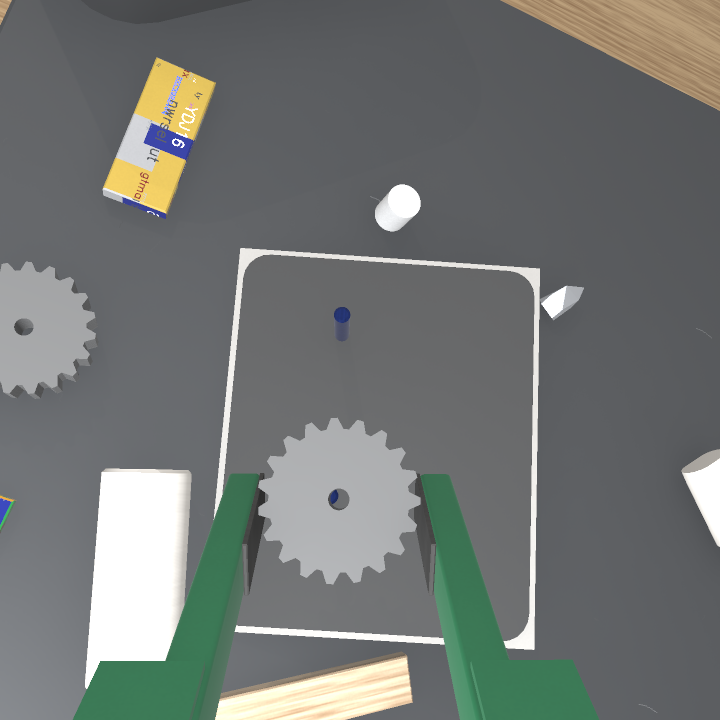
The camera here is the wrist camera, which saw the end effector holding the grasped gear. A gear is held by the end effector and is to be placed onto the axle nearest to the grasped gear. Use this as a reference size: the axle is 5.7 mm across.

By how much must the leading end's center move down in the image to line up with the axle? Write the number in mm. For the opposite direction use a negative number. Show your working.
Leading end at (340, 498), axle at (329, 495)
Gap along the axis ≈ 18.1 mm
Pushed straight on, it lands at (340, 497)
Its miss has a component of 1.7 px down in the image
Scale that way ≈ 3.11 px/mm
Offset = 1.7 / 3.11 = 0.5 mm
=> -0.5
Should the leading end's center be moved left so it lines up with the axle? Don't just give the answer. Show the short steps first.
Leading end at (340, 498), axle at (329, 495)
Gap along the axis ≈ 18.1 mm
Pushed straight on, it lands at (340, 497)
Its miss has a component of 10.6 px right
Scale that way ≈ 3.05 px/mm
Offset = 10.6 / 3.05 = 3.5 mm
=> Yes
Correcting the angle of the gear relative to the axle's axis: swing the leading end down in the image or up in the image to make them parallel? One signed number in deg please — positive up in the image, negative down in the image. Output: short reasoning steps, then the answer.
Leading end at (340, 498)
10 mm back along its center line: (339, 499)
If it were straight, that would be at (340, 498)
The difference has a component of 0.0 px down in the image
At about 3.54 px/mm, that's 0.0 / 3.54 = 0.0 mm
Its rear end leans asin(0.0 / 10) = 0° that way
=> 0
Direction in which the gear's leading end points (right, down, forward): [0.00, 0.18, 0.98]
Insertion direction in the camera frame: [-0.03, 0.18, 0.98]
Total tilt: 1 deg
